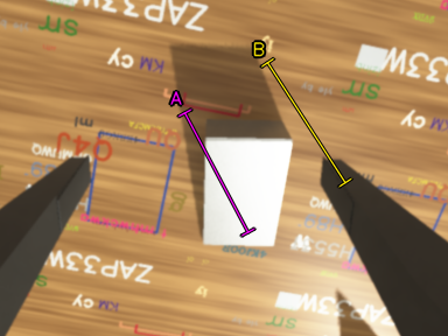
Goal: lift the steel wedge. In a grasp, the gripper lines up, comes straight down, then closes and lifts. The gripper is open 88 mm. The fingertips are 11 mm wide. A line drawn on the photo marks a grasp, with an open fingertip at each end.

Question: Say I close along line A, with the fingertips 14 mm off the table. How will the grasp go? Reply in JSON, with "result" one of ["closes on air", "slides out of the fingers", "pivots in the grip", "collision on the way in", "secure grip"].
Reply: {"result": "slides out of the fingers"}
